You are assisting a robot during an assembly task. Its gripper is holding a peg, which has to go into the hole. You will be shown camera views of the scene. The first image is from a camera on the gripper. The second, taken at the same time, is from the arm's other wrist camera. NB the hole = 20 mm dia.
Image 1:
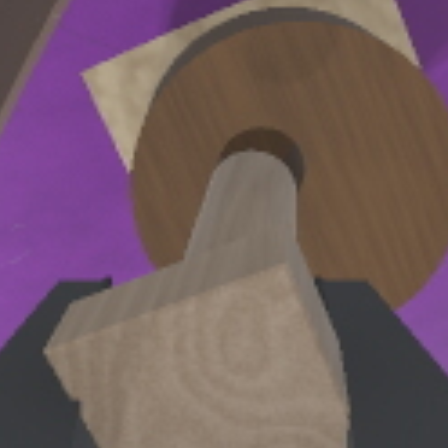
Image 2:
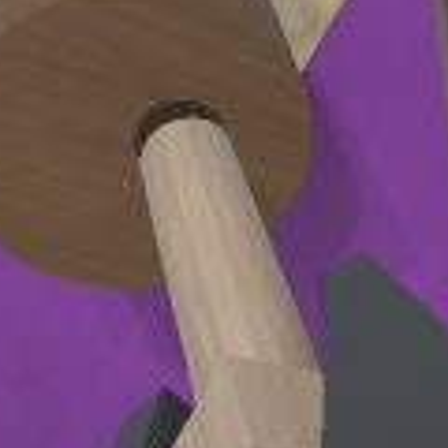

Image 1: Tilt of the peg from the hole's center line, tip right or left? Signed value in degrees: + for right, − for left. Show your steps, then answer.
Tip at [252, 193]
50 mm back along its center line: [237, 283]
If it were straight, that would be at [265, 283]
The difference has a component of 27.8 px left
At about 6.16 px/mm, that's 27.8 / 6.16 = 4.5 mm
Its tail end leans asin(4.5 / 50) = 5° that way, so its tip points right
Final answer: 5
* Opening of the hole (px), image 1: [261, 169]
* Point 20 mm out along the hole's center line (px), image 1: [266, 195]
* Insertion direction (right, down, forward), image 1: [0.00, -0.39, 0.92]
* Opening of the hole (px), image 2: [179, 140]
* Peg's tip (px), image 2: [186, 159]
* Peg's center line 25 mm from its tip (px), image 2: [209, 230]
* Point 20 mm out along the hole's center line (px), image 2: [188, 196]
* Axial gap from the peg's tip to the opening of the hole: 11.7 mm
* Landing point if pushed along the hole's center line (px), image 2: [181, 127]
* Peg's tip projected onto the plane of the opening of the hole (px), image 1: [250, 178]
